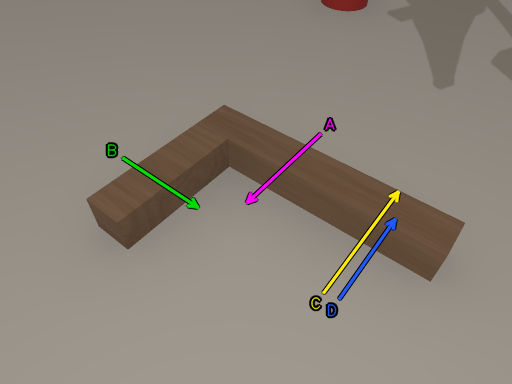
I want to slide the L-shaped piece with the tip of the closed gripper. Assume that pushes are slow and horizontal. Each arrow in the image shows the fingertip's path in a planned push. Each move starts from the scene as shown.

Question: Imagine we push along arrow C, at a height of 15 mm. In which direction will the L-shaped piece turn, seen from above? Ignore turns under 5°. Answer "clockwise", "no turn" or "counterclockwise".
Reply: counterclockwise

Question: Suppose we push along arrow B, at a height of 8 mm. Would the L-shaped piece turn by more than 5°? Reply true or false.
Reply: true
